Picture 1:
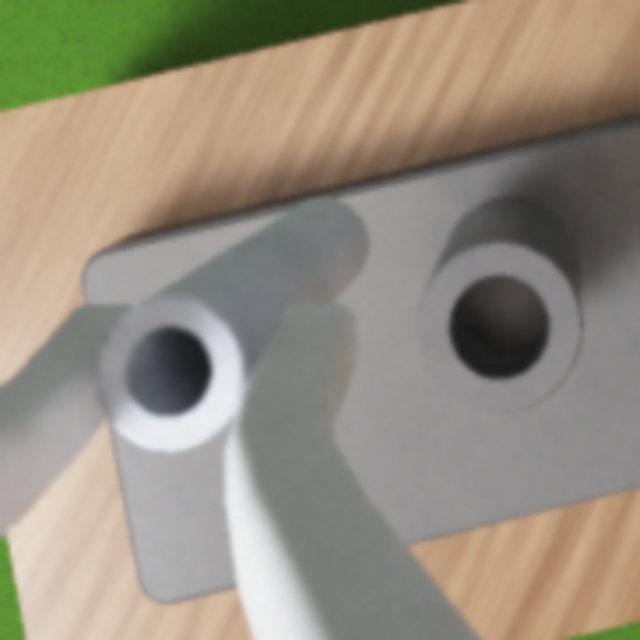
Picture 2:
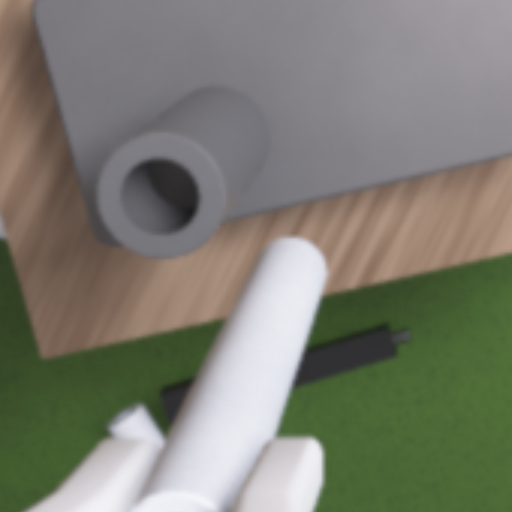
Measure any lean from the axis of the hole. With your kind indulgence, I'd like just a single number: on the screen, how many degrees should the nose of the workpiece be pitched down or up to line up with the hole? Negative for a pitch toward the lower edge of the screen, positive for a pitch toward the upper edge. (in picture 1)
+2°

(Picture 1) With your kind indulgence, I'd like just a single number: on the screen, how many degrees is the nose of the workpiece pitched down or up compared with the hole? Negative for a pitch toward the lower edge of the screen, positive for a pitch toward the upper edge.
-2°

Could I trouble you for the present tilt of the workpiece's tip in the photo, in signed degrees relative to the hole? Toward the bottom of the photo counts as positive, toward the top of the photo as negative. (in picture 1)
+2°

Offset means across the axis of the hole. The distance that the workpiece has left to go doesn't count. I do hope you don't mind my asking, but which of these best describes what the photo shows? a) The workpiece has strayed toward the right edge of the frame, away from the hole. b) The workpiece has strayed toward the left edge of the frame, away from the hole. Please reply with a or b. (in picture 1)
b

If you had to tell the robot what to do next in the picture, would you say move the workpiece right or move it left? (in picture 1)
I'd say move it right.

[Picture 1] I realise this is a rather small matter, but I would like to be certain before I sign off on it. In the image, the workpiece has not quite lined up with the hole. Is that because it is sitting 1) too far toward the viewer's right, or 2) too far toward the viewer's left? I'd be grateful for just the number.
2

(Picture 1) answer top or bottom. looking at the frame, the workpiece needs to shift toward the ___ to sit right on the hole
bottom

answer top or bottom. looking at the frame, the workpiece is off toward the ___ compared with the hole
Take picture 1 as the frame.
top

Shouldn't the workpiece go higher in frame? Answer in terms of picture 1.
No
